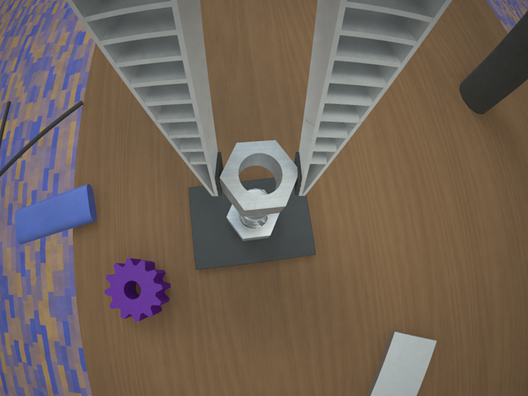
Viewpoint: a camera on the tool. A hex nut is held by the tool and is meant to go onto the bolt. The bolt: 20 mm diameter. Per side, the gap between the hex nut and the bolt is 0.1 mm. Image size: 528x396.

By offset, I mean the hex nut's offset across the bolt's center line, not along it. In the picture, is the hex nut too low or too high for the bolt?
It's too high in the picture.

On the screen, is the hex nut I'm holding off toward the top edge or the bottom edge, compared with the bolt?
top

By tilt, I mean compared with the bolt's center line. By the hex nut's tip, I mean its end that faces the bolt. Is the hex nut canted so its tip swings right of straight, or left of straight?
Left
